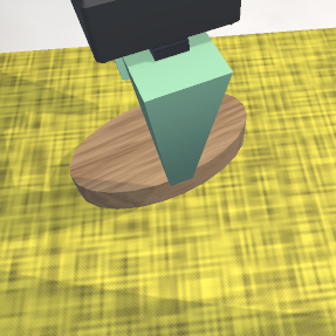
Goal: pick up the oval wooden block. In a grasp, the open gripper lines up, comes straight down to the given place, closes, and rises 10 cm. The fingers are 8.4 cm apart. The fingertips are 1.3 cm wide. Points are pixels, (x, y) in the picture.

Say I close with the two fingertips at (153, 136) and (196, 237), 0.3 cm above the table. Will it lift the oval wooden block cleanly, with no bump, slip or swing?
No.
